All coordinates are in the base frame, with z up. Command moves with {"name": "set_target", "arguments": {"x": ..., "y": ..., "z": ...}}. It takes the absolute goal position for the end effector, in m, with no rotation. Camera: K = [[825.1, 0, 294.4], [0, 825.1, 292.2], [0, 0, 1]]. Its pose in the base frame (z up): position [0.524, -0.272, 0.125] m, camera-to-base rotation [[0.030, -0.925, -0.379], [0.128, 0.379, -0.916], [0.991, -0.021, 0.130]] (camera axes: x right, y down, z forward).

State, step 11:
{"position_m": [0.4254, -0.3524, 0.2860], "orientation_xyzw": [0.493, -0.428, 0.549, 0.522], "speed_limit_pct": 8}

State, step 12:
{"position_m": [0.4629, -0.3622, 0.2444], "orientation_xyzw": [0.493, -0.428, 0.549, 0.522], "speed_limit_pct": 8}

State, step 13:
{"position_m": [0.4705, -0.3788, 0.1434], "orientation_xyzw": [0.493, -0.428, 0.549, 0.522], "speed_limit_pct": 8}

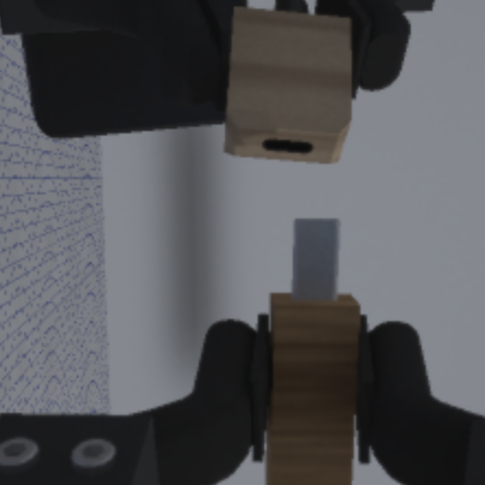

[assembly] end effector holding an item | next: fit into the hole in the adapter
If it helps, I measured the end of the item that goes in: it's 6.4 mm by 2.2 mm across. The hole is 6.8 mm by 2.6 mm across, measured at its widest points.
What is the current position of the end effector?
[0.4705, -0.3788, 0.1434]
